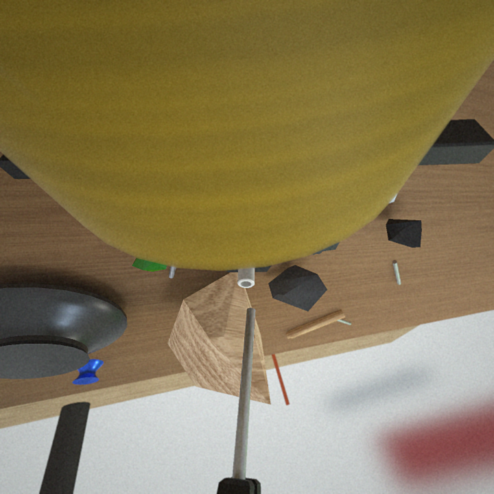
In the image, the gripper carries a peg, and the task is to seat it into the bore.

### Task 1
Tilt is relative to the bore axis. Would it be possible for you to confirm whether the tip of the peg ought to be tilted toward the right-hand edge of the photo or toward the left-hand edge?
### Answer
It ought to be tilted toward the left-hand edge.
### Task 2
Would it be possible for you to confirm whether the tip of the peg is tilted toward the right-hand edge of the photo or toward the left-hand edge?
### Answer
It is tilted toward the right-hand edge.
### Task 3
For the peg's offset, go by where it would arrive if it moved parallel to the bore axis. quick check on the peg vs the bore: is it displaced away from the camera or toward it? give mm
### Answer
away from the camera, 19 mm
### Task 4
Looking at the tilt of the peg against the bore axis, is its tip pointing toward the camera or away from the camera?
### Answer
Away
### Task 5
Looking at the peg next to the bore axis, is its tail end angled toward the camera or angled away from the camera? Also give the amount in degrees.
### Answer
3 degrees toward
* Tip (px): (251, 309)
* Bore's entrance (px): (246, 284)
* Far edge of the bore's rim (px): (246, 286)
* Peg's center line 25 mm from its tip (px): (247, 364)
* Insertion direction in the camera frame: [0.02, -0.77, 0.63]
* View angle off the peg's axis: 63 degrees
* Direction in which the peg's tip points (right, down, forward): [0.08, -0.73, 0.68]
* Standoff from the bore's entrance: 4 mm
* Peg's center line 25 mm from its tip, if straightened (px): (250, 366)
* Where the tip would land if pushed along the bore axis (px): (251, 302)
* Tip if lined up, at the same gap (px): (245, 291)
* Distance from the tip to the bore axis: 19 mm
